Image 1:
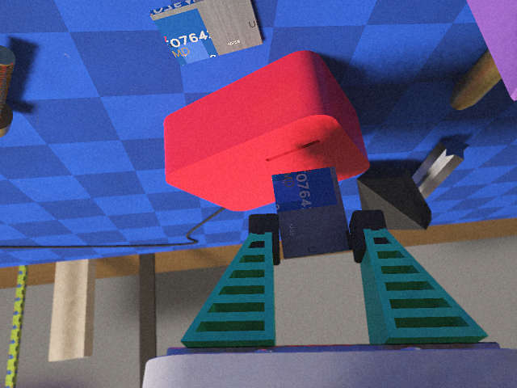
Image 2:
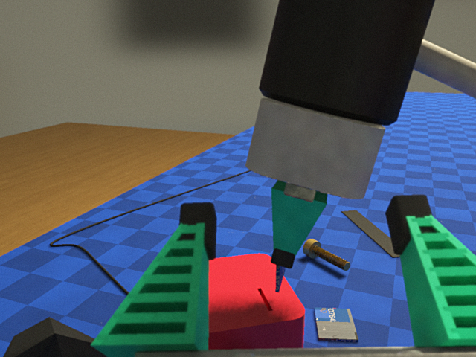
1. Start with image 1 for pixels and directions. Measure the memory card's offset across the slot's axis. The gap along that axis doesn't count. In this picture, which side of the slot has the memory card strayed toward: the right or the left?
It has strayed toward the right.
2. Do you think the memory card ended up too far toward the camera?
Yes
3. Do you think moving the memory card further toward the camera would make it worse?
Yes
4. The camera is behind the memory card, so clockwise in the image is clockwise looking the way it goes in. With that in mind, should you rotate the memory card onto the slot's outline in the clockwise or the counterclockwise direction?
Rotate it in the counterclockwise direction.
